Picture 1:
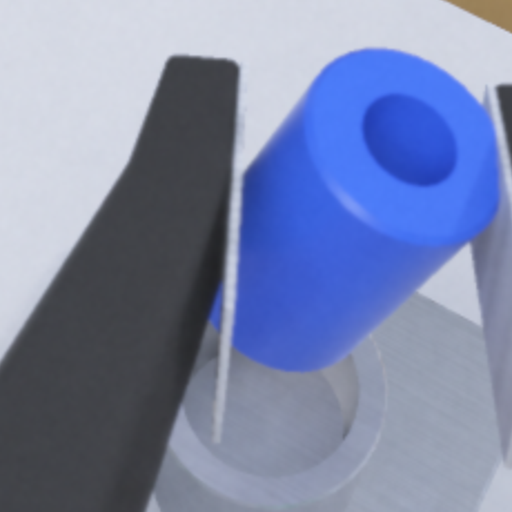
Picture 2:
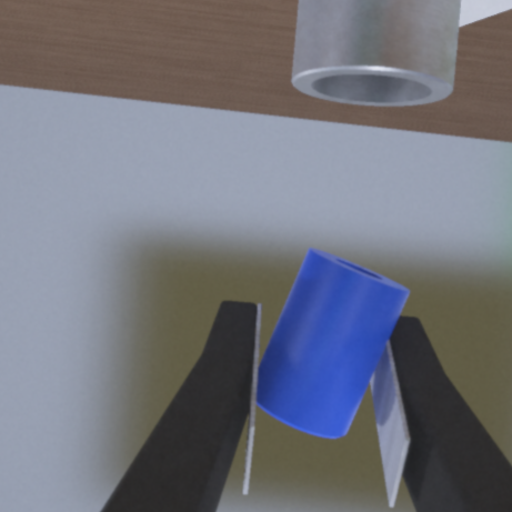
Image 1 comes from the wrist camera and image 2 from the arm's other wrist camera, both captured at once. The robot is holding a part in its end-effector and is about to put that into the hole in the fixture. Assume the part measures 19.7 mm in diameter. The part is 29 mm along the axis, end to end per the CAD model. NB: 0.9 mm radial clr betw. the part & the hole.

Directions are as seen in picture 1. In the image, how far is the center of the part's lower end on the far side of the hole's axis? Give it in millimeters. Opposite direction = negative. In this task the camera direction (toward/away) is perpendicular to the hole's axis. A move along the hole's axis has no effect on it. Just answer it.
0.7
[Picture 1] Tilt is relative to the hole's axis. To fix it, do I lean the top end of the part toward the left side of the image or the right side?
Left side
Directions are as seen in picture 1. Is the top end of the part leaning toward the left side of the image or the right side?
Right side
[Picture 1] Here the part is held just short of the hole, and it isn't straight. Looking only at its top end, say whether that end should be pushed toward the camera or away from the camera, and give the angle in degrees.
Toward the camera, 9°
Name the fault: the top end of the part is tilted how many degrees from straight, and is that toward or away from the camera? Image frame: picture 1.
9 degrees away from the camera
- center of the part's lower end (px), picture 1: (283, 279)
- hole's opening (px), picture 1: (270, 385)
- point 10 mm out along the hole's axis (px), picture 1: (276, 358)
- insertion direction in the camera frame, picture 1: [-0.05, 0.54, 0.84]
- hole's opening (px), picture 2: (370, 89)
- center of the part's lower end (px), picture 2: (359, 269)
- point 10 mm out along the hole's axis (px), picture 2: (365, 145)
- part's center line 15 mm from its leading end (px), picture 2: (326, 343)
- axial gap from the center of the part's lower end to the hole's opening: 32.3 mm
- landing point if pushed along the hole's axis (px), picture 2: (375, 91)
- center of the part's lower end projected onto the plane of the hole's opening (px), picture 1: (262, 377)
